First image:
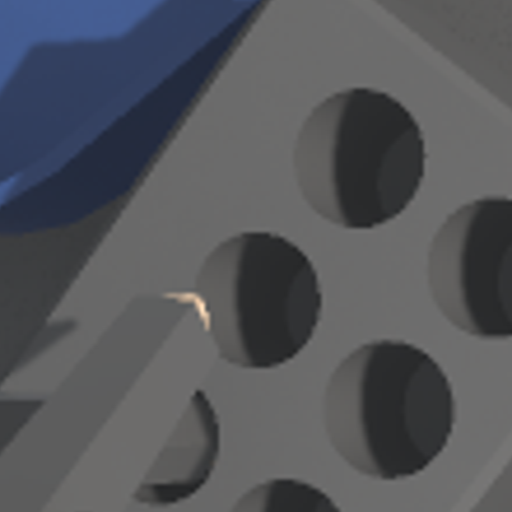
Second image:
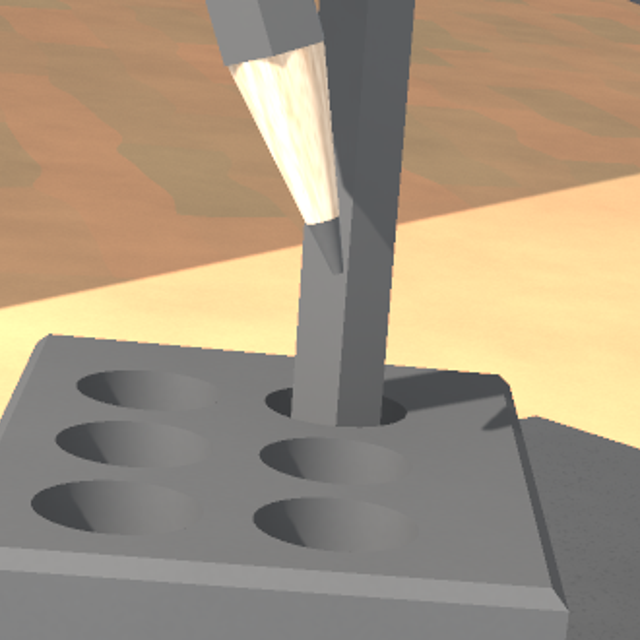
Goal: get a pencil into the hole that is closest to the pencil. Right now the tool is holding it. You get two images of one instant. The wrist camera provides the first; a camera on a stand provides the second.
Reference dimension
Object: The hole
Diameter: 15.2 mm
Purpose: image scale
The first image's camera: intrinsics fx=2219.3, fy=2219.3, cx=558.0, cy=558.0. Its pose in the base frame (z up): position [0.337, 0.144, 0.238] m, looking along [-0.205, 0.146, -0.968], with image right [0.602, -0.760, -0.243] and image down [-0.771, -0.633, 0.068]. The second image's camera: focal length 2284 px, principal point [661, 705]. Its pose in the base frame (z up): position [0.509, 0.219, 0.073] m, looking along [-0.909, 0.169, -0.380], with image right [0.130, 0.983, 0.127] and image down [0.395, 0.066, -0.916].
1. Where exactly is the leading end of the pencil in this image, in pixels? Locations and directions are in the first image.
[197, 298]

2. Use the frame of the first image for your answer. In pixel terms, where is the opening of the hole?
[256, 300]

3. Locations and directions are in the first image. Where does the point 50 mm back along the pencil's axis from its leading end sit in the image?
[104, 427]

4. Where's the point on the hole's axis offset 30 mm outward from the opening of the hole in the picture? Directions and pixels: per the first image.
[142, 287]

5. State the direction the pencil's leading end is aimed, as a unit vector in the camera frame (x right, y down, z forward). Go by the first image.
[0.00, -0.32, 0.95]

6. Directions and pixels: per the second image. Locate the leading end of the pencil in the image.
[338, 273]

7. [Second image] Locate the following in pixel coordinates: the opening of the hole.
[336, 460]

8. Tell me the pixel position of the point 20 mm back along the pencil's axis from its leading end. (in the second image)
[278, 65]

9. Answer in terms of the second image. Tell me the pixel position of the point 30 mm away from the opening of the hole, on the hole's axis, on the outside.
[359, 157]

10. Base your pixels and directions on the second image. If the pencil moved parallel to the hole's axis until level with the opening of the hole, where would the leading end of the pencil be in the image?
[324, 459]

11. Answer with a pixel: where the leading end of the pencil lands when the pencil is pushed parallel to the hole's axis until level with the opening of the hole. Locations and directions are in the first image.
[264, 306]

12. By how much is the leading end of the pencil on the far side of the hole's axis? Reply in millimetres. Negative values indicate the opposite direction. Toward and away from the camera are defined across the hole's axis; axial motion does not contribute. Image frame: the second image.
0

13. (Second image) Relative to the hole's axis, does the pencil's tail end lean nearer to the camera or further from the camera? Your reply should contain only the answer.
Further

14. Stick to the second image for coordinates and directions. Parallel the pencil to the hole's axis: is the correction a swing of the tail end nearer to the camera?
Yes

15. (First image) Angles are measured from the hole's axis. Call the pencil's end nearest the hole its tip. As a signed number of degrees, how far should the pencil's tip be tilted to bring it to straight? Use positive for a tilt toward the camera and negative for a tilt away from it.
+16°
